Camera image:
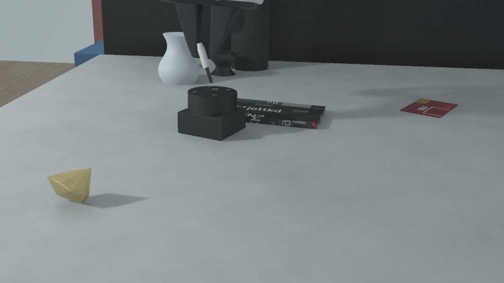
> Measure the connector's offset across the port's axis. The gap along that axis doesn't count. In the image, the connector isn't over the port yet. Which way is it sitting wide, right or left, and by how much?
Left, 4.2 mm

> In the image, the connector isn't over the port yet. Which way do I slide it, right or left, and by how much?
Right, 4.2 mm

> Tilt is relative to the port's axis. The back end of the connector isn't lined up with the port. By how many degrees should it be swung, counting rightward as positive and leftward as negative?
+17°

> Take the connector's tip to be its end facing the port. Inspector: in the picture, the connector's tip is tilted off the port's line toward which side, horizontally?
Right
